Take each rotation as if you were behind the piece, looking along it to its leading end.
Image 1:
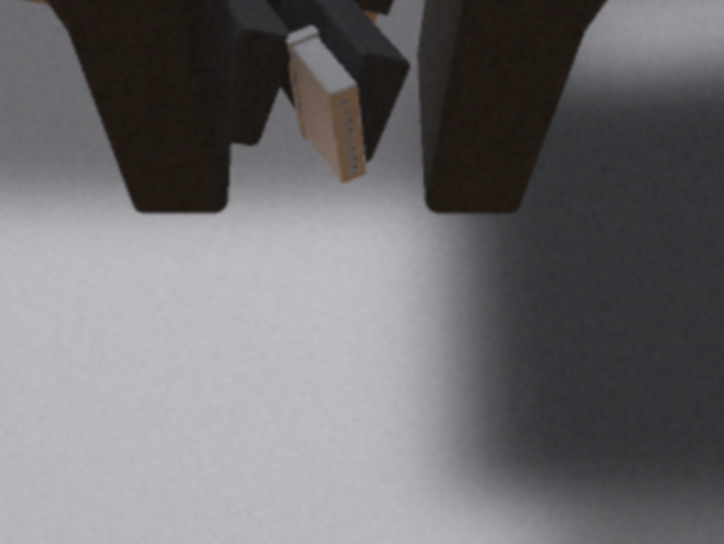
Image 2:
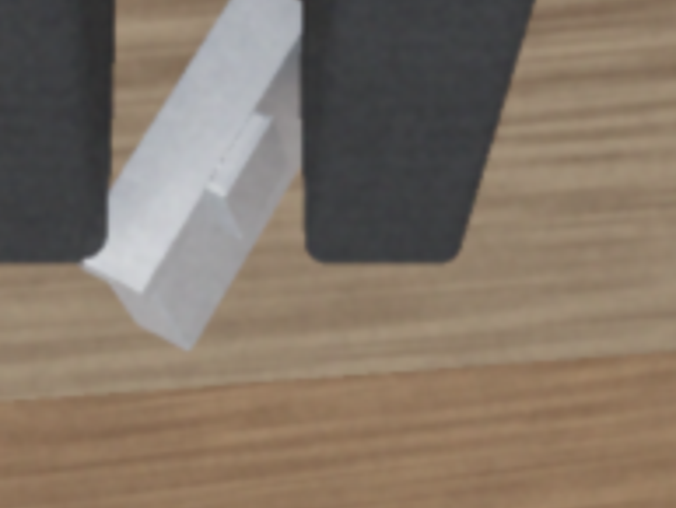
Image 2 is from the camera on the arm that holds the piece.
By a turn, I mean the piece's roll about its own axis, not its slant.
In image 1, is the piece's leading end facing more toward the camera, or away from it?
Toward
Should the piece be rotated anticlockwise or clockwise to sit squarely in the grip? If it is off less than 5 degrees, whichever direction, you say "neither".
Anticlockwise
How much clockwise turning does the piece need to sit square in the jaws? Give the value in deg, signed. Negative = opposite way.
-31
